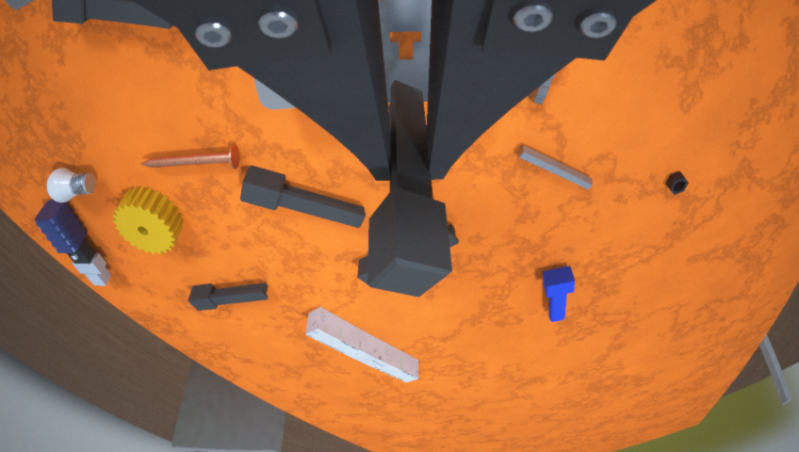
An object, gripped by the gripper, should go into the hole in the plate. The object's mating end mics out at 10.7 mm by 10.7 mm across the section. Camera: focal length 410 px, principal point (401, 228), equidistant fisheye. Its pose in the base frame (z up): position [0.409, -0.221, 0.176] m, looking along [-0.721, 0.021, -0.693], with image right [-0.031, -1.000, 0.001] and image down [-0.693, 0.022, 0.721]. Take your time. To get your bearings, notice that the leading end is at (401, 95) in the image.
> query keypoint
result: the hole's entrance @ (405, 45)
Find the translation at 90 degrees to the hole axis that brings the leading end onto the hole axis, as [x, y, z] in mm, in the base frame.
[9.8, -2.0, 0.0]
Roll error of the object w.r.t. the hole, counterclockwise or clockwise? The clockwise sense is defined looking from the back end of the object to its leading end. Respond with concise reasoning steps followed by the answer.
Across its leading end, its midline runs from (389, 90) to (413, 100)
Matched to the hole, that would run from (387, 95) to (414, 94)
So it's rolled about 30° clockwise
So: clockwise
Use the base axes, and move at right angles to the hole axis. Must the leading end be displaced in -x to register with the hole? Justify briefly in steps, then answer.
Move right ≈ 1.8 mm, along [-0.02, -1.00, 0.00]
Move away from the camera ≈ -9.8 mm, along [-1.00, 0.02, 0.00]
x: 1.8 × -0.02 + -9.8 × -1.0 = 9.8 mm
So: no
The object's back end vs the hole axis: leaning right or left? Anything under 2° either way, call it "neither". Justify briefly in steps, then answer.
Leading end at (401, 95)
50 mm back along its center line: (406, 211)
If it were straight, that would be at (401, 188)
The difference has a component of 4.6 px right
At about 3.89 px/mm, that's 4.6 / 3.89 = 1.2 mm
Its back end leans asin(1.2 / 50) = 1° that way, so its leading end points left
So: neither
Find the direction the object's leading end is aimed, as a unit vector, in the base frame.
[0.17, 0.02, -0.99]
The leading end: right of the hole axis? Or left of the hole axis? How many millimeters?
left, 1.8 mm
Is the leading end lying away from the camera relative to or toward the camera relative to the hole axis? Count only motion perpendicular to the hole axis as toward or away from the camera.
away
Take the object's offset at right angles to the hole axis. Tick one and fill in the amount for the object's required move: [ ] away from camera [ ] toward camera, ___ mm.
Toward camera, 9.8 mm
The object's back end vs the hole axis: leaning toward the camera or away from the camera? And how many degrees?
away, 10°
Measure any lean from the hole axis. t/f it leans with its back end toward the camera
false
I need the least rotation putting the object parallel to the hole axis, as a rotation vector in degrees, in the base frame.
[-1, 10, 0]
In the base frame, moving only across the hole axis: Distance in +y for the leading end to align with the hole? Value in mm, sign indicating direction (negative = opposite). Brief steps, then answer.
Move right ≈ 1.8 mm, along [-0.02, -1.00, 0.00]
Move away from the camera ≈ -9.8 mm, along [-1.00, 0.02, 0.00]
y: 1.8 × -1.0 + -9.8 × 0.02 = -2.0 mm
So: -2.0
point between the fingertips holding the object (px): (409, 159)
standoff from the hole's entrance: 23.0 mm
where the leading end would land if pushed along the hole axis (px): (401, 68)
